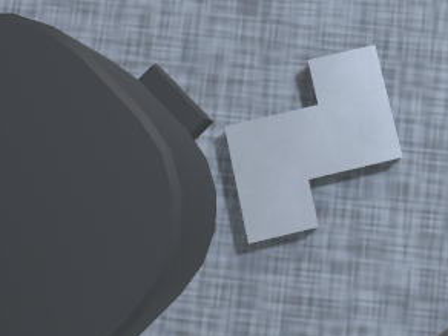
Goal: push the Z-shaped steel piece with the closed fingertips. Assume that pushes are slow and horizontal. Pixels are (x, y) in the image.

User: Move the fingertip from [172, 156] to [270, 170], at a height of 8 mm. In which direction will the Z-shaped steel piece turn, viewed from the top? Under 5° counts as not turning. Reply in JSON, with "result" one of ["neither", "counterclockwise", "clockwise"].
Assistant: {"result": "counterclockwise"}
